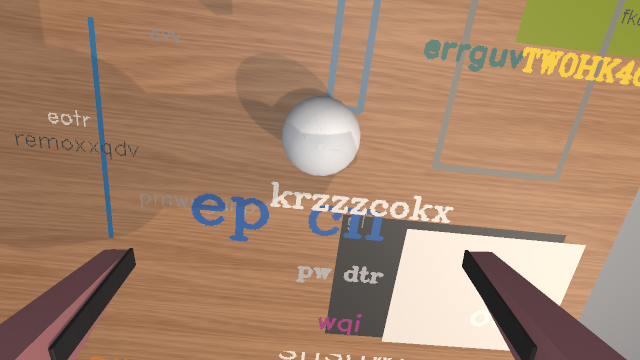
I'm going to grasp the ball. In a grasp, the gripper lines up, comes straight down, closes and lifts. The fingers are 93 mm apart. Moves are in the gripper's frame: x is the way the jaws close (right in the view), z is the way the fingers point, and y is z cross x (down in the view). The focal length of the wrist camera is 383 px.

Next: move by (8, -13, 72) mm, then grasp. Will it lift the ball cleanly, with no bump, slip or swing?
Yes

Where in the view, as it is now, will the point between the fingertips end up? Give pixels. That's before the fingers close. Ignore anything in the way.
(321, 142)

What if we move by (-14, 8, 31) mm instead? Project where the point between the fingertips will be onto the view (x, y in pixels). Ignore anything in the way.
(263, 227)

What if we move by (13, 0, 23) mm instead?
(340, 220)
